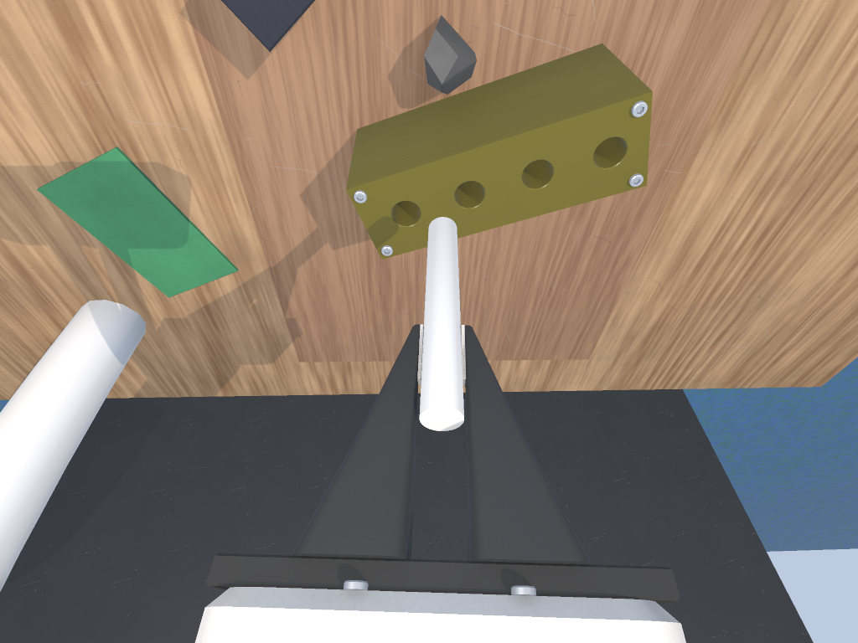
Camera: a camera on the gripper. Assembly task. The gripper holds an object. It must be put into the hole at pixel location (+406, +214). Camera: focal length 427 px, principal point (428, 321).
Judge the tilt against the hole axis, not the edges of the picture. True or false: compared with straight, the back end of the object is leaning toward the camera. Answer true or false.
true
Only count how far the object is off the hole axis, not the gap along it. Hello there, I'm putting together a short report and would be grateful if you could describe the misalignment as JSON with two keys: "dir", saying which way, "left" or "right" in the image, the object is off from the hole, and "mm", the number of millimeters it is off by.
{"dir": "right", "mm": 17}
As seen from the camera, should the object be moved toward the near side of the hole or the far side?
far
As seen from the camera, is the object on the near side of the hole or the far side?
near
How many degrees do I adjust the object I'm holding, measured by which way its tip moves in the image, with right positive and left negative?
-3°
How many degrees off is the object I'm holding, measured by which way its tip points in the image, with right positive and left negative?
3°
